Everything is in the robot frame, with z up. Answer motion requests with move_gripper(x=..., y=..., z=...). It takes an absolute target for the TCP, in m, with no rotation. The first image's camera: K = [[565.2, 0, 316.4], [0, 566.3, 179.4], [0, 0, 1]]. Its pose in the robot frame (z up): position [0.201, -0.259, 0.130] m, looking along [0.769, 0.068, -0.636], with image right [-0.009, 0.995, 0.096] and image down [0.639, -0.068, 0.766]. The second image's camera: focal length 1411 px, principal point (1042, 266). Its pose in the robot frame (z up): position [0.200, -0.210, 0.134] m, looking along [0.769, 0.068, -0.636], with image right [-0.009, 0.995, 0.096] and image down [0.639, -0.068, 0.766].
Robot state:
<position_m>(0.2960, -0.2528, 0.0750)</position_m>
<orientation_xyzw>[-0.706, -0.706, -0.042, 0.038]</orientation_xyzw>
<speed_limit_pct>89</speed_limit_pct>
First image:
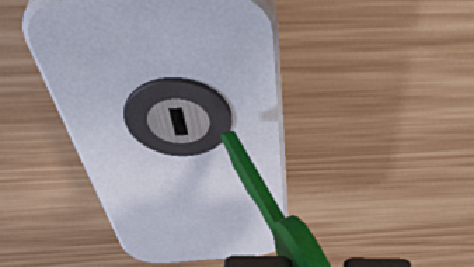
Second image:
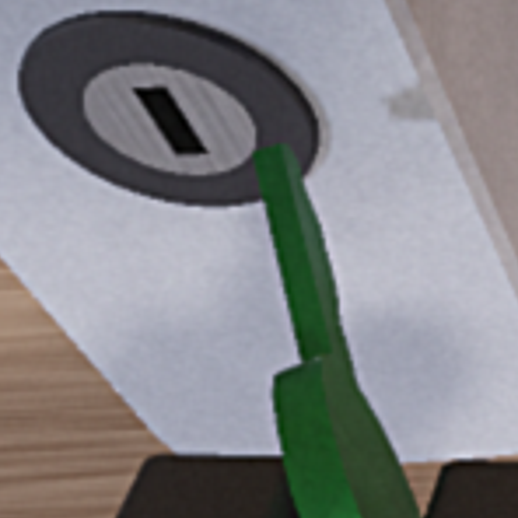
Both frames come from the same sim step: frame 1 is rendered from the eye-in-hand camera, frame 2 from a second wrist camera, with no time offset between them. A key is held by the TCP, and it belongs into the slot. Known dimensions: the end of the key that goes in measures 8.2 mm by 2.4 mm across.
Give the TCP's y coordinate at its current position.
-0.2528 m
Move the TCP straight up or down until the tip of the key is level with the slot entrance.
move_gripper(x=0.2960, y=-0.2528, z=0.0695)
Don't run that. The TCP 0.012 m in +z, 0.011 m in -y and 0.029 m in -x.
move_gripper(x=0.2670, y=-0.2638, z=0.0870)
